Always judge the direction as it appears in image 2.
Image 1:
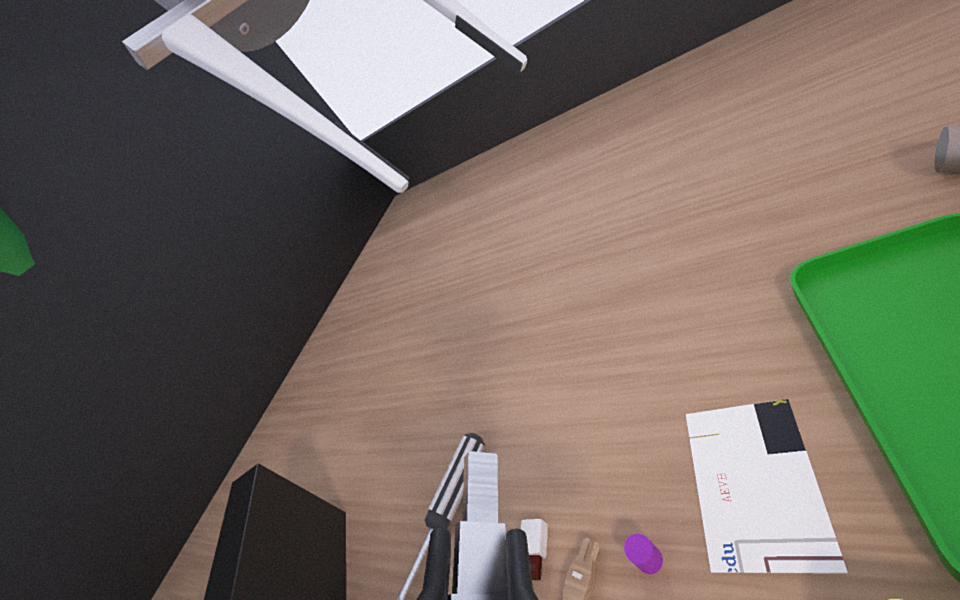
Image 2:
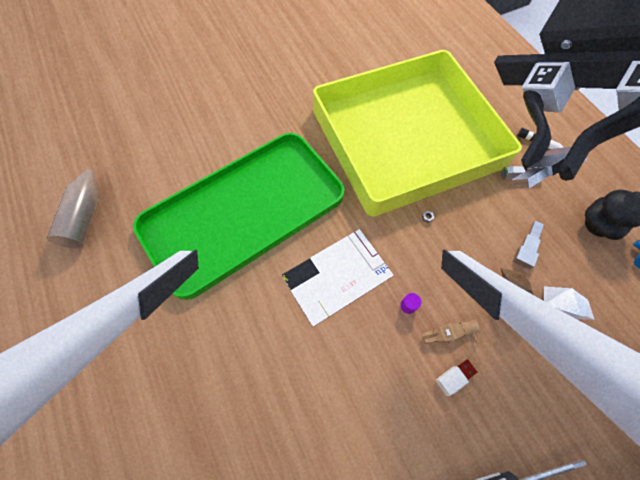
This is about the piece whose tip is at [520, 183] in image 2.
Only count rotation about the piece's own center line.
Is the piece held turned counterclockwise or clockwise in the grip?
Counterclockwise
